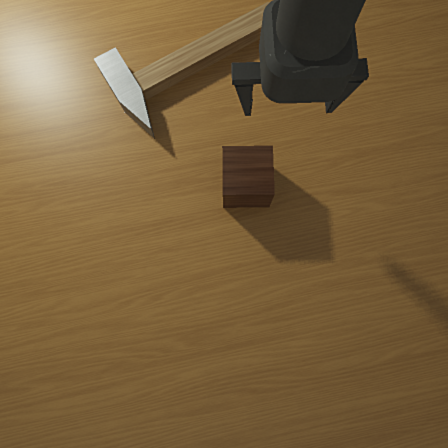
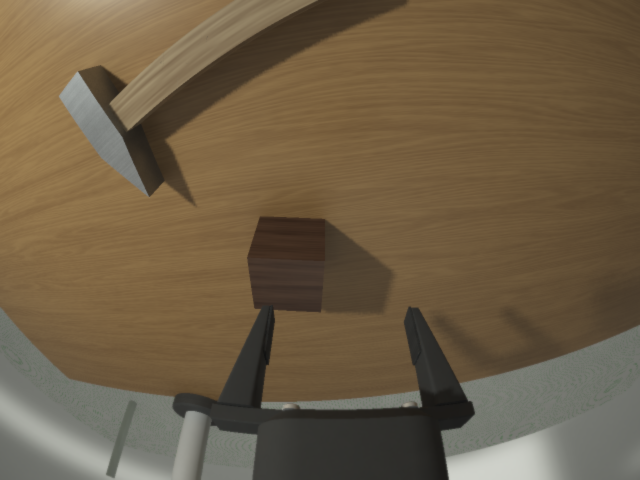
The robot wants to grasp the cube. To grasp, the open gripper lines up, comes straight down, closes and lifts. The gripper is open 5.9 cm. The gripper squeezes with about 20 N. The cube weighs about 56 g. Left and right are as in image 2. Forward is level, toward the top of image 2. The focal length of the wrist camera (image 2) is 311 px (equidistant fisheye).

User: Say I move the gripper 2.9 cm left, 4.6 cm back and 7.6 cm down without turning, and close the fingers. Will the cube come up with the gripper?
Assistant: Yes
